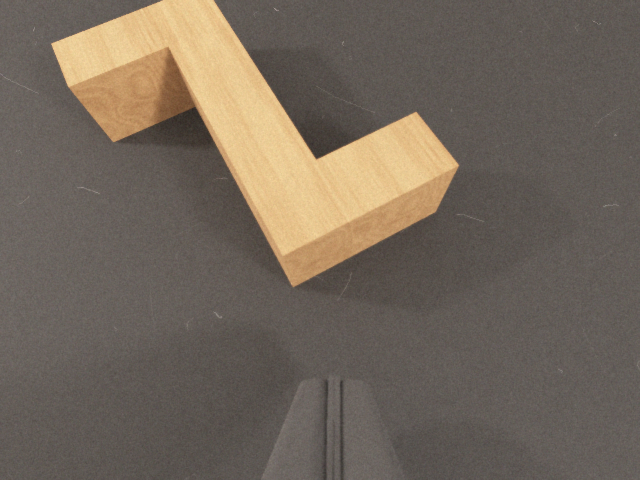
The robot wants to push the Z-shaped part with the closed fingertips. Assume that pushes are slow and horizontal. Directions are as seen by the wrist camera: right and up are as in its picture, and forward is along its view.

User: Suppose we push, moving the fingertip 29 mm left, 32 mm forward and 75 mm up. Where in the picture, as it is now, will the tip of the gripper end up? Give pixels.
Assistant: [253, 156]

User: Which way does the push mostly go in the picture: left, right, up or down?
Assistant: up

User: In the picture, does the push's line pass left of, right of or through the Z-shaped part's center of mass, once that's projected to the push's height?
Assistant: Through it

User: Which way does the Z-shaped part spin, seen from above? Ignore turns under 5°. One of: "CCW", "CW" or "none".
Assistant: none
